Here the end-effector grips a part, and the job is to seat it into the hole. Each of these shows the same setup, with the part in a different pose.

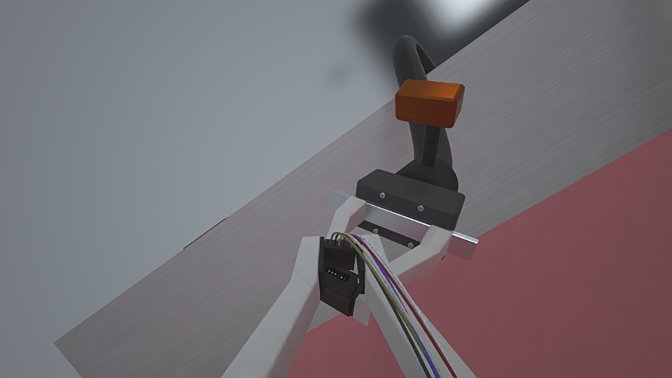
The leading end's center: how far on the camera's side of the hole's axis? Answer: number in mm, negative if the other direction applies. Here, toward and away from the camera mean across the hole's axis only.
1.1

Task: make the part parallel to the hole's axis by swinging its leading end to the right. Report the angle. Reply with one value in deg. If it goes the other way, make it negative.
2

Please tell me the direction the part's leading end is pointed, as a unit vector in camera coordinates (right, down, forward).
[-0.02, 0.72, 0.69]

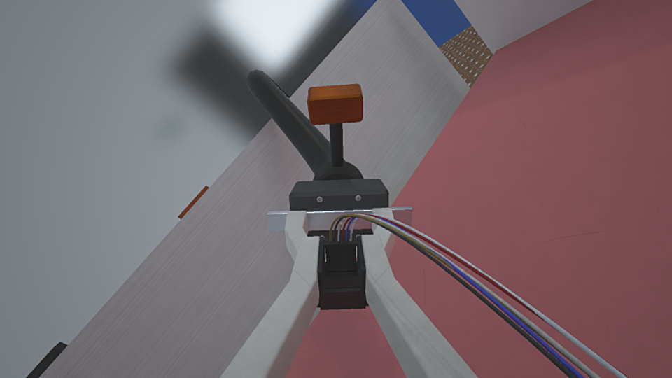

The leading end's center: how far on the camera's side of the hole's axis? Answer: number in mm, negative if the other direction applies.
0.0

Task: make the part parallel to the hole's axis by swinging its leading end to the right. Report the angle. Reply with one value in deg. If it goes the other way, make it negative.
0

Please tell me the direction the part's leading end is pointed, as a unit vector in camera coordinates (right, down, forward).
[0.04, 0.88, 0.47]

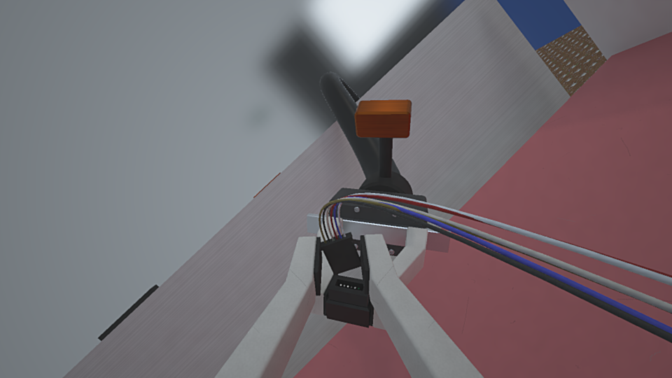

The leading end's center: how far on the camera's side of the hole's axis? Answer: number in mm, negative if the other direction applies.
2.0

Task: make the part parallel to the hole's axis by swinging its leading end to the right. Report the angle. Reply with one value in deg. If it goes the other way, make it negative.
-19

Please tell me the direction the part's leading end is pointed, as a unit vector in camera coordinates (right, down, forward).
[0.36, 0.87, 0.33]

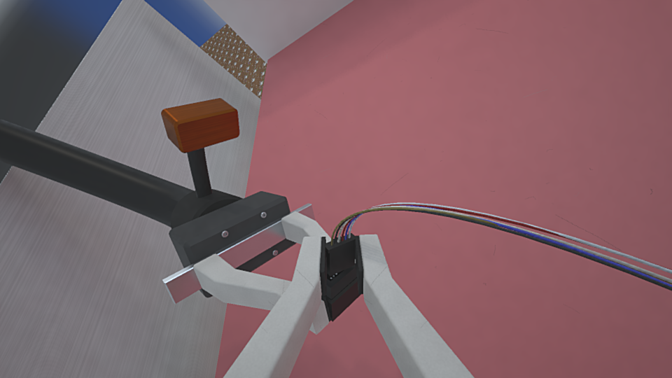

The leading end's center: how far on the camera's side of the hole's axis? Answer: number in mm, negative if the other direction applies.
1.4

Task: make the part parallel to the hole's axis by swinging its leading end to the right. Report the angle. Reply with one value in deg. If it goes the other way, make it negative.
2

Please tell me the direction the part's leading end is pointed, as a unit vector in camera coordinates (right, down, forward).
[0.01, 0.87, 0.49]

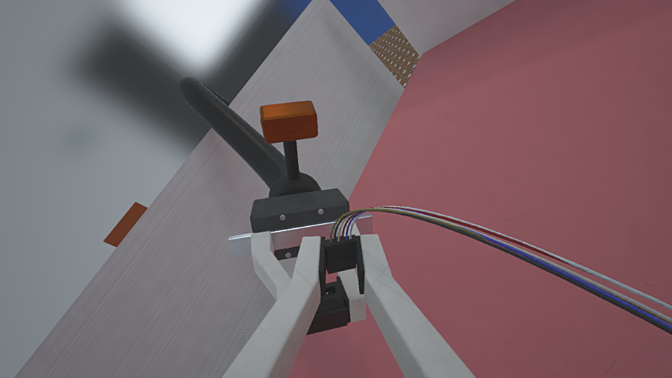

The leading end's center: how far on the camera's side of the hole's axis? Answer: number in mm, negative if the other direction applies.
-2.3

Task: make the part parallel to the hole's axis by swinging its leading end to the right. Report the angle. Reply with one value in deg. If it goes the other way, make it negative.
1

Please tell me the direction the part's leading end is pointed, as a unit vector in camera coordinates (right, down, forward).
[0.02, 0.90, 0.45]

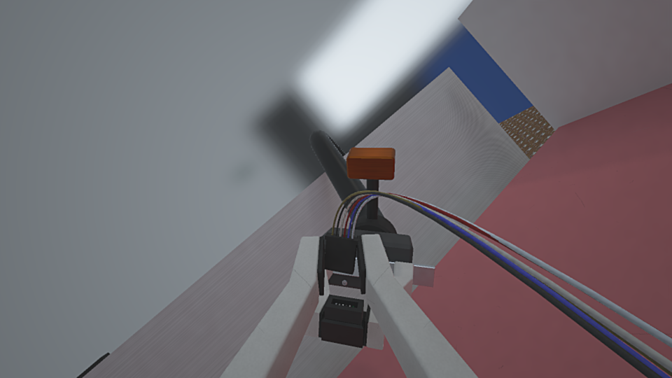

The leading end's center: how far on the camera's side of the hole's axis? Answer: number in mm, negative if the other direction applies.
11.6

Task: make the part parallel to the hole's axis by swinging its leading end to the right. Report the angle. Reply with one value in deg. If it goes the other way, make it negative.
4

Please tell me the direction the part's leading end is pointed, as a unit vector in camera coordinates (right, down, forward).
[-0.09, 0.98, 0.19]

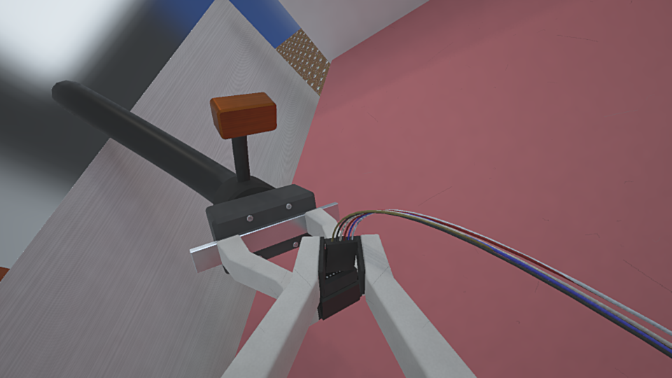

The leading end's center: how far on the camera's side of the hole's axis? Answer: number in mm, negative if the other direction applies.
1.5

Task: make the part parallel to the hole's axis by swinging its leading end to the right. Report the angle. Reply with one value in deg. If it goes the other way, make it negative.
5

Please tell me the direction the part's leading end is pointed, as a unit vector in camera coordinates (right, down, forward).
[-0.08, 0.90, 0.43]
